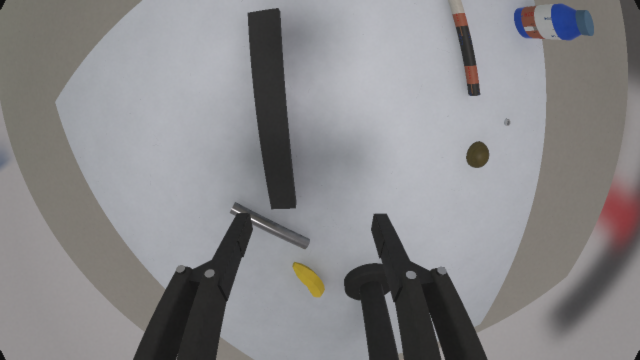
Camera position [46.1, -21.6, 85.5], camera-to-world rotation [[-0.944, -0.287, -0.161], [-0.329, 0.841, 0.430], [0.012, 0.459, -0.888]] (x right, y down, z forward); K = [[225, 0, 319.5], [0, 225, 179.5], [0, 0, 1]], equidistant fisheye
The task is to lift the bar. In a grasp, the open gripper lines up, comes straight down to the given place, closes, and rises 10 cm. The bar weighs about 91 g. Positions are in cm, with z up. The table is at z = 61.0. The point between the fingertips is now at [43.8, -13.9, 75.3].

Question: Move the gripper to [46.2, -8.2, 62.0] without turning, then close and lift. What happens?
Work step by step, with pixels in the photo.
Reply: Open fingertips: [251, 183] and [309, 184]
Their height above the table: 1.0 cm
Way in: clear.
The fingers overlap it by 0.4 cm from their tips.
Width at the pads: 3.1 cm
Once gripped, the pads press on it head-on.
Weight: about 91 g
Center of mass: [272, 116], 8.2 cm horizontally from the middle of where it's gripped
The pads can hold that.
Answer: It's held firmly, and lifts cleanly.

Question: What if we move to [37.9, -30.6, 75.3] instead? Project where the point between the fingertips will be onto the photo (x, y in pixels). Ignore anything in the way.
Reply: [507, 3]

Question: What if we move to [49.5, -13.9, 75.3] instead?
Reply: [216, 194]

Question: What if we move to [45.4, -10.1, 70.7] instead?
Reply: [279, 217]

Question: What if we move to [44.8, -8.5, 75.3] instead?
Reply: [274, 274]
